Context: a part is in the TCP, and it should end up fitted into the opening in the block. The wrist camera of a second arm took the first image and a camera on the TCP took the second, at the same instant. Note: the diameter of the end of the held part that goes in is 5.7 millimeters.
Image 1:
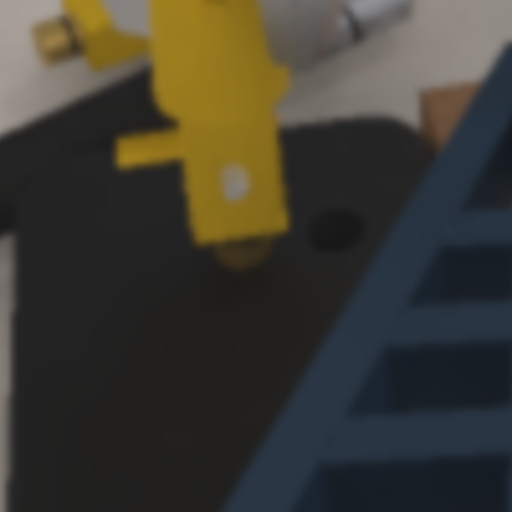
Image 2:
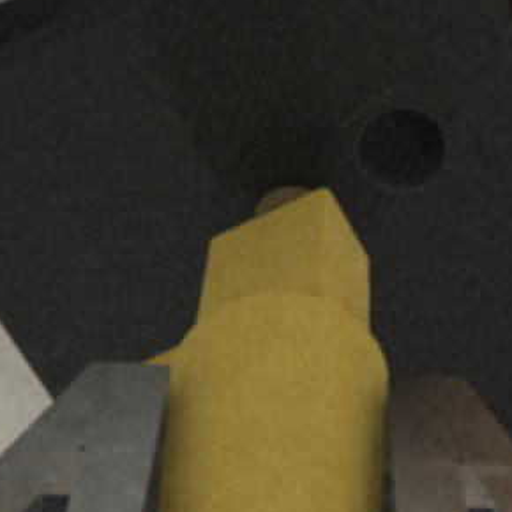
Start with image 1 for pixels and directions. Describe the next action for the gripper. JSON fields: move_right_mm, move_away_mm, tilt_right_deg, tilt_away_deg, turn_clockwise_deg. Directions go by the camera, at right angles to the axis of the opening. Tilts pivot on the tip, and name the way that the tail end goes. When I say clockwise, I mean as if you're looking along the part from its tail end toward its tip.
{"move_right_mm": 9.5, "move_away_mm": 1.4, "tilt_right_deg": 0, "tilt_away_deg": 0, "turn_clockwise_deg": 0}
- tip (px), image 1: (243, 249)
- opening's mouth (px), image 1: (334, 229)
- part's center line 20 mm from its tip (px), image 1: (224, 97)
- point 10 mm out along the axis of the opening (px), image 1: (327, 155)
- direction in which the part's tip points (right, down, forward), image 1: [0.02, 0.86, 0.52]
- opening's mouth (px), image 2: (401, 150)
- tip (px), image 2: (292, 220)
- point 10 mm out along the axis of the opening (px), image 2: (406, 214)
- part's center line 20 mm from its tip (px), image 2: (280, 371)
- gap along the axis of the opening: 0.2 mm
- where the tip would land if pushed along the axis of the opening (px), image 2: (292, 219)
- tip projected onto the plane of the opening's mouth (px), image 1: (244, 250)
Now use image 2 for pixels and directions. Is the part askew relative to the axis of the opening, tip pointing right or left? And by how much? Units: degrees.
0 degrees
